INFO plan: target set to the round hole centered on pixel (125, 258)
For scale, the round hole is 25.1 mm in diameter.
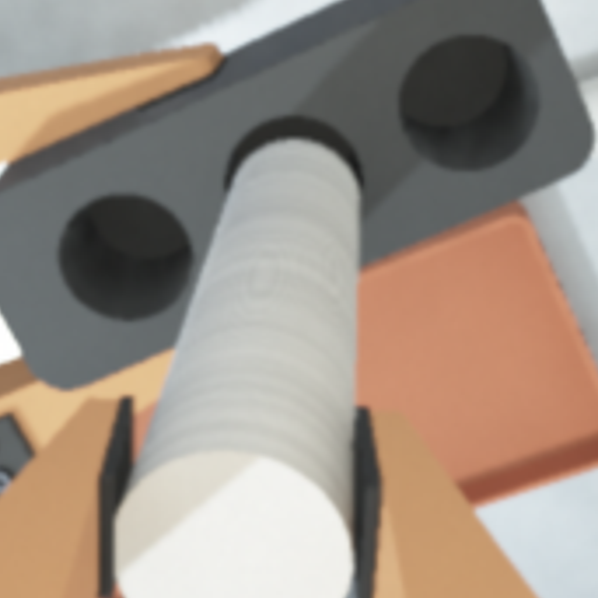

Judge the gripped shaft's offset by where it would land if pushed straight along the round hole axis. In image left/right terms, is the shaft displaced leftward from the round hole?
No

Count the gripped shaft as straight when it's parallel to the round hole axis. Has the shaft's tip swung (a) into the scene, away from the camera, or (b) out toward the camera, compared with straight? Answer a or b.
b

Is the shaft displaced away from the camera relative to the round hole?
No

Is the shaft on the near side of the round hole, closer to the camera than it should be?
Yes
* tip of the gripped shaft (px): (294, 201)
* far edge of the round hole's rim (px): (114, 319)
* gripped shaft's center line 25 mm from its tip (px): (285, 255)
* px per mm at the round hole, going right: 5.4
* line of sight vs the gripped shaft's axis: 20 degrees
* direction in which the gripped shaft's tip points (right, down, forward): [0.08, -0.28, 0.96]
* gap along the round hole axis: 1.0 mm
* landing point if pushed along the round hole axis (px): (294, 200)
